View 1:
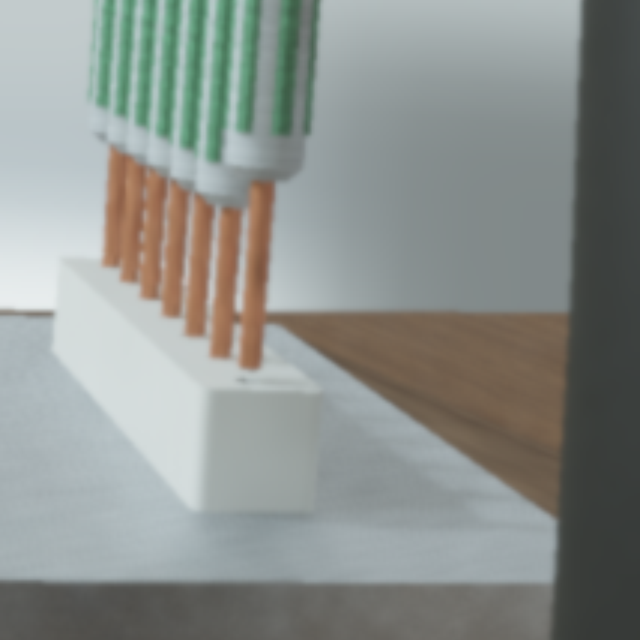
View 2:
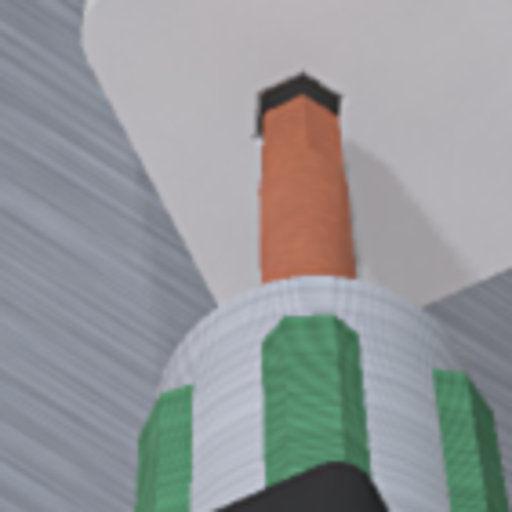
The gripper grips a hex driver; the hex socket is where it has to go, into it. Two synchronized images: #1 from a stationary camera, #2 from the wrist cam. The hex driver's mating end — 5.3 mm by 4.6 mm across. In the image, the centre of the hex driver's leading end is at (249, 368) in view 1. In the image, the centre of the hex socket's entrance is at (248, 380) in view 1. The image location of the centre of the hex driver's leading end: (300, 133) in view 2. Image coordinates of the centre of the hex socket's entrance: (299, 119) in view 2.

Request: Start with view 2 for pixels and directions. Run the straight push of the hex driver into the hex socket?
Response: Yes. It's lined up and straight, so guide it straight in.
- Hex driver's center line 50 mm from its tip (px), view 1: (266, 134)
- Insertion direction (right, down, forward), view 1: [-0.08, 0.98, 0.17]
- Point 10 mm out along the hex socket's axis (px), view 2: (300, 177)
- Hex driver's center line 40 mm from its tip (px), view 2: (315, 399)
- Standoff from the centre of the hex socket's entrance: 3 mm
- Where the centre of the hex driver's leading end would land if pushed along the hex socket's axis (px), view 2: (300, 119)
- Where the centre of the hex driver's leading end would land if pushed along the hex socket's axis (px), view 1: (248, 380)
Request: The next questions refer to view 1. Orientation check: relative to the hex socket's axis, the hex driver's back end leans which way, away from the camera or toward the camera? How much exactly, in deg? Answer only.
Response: Away, 1 deg
